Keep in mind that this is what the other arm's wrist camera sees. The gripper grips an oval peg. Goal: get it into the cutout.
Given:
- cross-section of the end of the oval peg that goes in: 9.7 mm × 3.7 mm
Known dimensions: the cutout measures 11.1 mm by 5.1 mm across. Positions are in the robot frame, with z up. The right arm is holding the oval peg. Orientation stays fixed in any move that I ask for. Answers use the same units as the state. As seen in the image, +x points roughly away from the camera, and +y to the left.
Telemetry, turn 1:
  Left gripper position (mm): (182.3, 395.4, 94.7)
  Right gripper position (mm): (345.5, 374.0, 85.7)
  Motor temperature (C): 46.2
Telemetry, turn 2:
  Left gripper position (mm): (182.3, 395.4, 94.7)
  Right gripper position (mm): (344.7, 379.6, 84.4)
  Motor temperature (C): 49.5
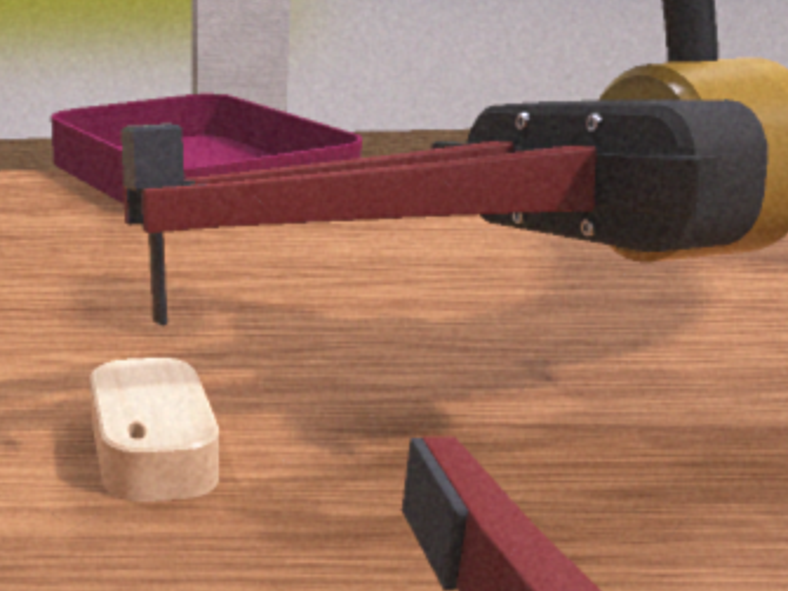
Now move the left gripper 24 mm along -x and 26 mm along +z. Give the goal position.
(158.3, 395.4, 120.7)
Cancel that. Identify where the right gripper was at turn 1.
(345.5, 374.0, 85.7)
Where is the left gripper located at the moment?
(182.3, 395.4, 94.7)
